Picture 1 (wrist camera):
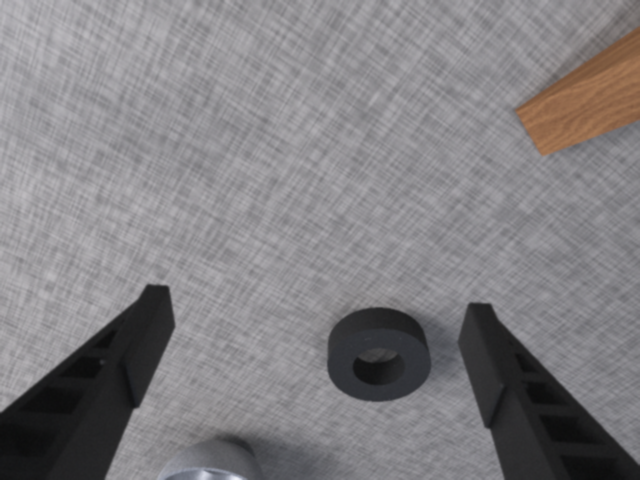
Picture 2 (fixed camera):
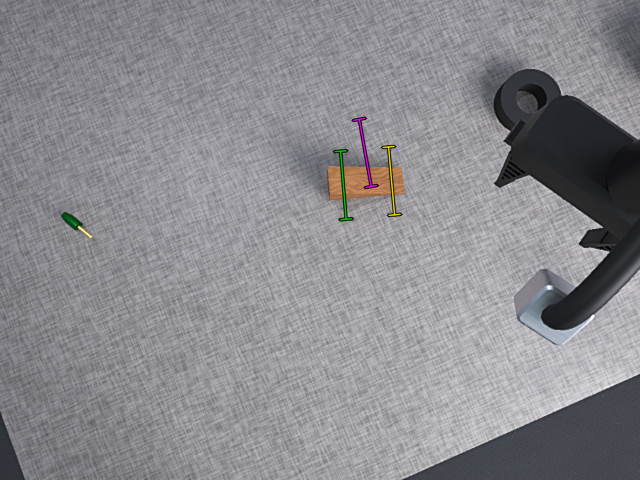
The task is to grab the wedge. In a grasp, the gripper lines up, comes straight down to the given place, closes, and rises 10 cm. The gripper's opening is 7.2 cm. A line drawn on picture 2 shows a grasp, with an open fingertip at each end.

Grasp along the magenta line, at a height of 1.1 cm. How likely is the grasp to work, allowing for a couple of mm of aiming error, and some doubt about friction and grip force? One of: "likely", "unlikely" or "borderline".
unlikely

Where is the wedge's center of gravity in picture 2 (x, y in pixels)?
[355, 182]
